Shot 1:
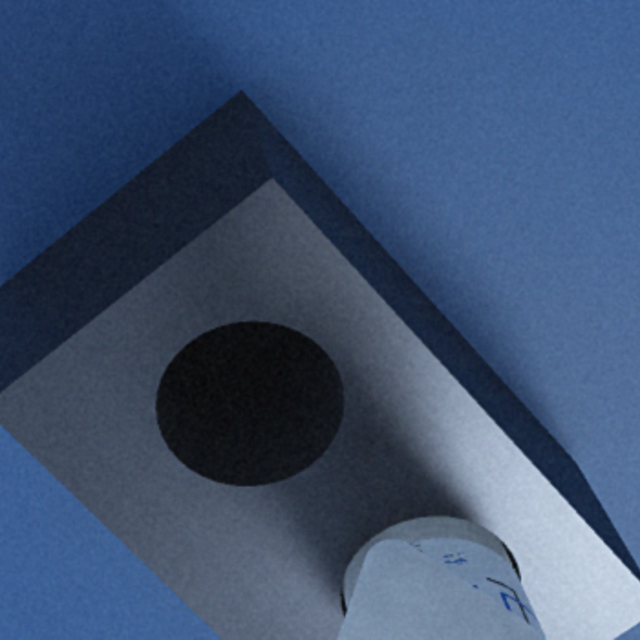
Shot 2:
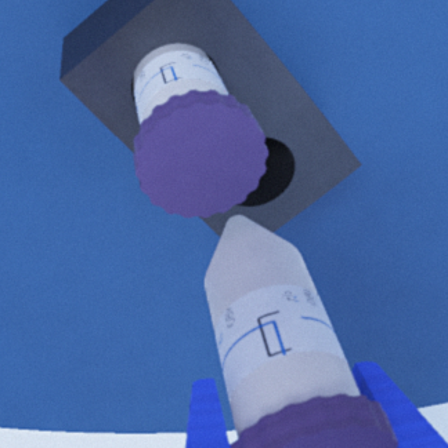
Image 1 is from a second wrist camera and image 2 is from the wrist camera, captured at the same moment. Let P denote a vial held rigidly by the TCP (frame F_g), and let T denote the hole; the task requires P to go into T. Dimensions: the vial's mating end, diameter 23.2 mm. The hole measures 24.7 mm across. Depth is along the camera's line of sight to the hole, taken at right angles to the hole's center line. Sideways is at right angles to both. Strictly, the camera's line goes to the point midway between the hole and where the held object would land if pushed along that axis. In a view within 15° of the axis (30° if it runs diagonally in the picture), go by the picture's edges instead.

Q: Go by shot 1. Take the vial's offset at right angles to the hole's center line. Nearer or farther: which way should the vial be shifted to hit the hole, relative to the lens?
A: Nearer
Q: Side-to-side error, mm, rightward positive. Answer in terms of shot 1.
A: 11.3 mm
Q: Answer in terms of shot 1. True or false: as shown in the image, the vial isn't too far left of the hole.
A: True
